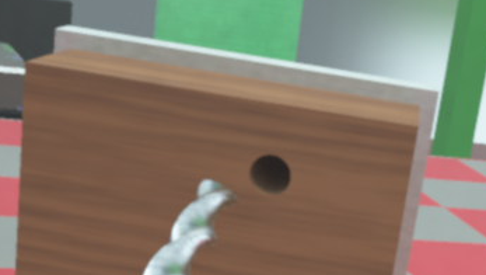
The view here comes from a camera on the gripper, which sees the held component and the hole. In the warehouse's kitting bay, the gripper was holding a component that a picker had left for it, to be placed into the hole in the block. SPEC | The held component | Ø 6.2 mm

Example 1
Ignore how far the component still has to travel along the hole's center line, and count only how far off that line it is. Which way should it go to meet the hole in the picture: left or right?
Right
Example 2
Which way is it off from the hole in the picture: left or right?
Left
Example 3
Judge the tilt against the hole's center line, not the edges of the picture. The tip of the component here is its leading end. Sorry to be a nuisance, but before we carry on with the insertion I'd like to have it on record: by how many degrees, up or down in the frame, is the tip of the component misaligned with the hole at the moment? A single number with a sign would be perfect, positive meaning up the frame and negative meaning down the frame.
+7°
